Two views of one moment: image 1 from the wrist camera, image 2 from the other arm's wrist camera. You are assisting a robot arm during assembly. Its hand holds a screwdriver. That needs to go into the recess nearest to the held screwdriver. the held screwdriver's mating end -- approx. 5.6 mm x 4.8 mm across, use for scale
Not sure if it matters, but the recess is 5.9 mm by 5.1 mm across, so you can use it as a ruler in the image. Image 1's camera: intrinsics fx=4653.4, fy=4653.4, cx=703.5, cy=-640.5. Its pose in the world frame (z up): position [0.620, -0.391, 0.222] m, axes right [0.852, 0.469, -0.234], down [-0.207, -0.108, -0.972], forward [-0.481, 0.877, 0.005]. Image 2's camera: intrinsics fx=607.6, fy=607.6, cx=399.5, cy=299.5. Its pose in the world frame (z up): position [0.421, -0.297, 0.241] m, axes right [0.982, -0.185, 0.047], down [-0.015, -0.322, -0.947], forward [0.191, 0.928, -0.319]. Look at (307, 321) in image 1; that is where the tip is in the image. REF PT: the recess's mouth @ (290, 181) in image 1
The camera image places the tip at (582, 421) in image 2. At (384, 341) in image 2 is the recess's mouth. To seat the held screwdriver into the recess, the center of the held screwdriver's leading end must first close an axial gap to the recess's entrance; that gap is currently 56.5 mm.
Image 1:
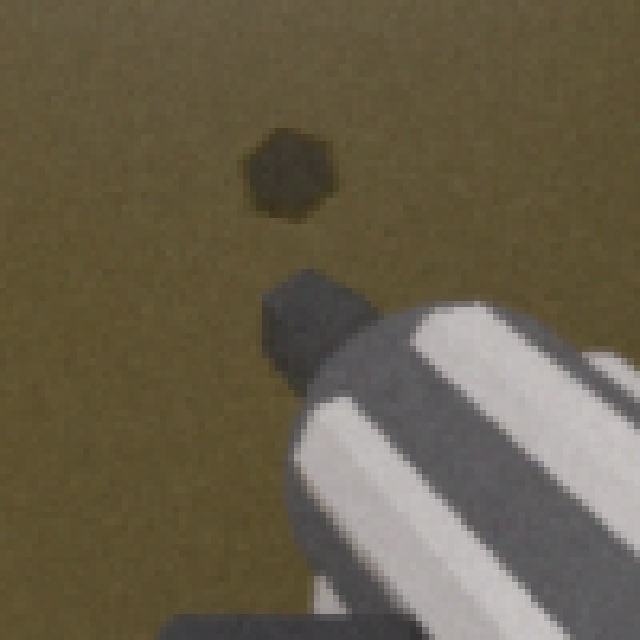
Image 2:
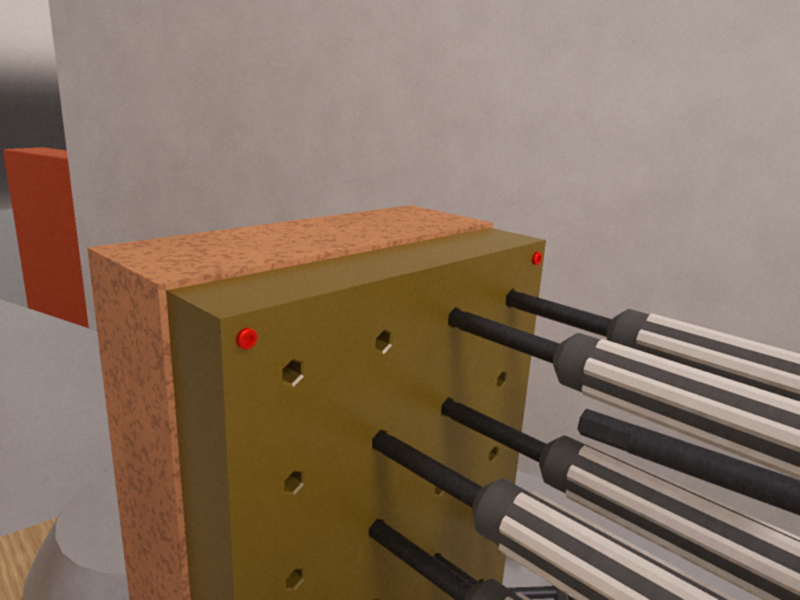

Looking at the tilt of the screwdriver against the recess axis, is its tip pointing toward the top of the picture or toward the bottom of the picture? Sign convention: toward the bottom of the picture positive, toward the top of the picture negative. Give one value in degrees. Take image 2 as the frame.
+4
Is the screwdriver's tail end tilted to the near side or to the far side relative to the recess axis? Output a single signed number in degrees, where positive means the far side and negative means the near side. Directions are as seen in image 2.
+6
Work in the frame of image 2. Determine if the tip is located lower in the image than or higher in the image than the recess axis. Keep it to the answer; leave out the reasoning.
higher
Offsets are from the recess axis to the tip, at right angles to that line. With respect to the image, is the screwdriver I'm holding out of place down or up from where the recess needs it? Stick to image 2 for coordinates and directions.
up
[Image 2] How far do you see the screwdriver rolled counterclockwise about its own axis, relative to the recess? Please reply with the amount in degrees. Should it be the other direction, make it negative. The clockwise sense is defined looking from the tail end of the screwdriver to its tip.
-13
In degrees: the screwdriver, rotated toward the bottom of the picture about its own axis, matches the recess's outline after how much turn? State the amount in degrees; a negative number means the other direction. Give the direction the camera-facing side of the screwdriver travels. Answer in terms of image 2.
+13
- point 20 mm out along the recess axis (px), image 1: (296, 230)
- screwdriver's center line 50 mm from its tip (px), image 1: (472, 492)
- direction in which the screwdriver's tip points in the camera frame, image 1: [-0.22, 0.06, 0.97]
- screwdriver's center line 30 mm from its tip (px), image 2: (749, 480)
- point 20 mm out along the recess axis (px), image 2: (442, 366)
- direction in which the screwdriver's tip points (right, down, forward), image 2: [-0.79, -0.22, 0.57]
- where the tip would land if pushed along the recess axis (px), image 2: (384, 337)
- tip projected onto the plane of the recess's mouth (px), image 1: (290, 164)
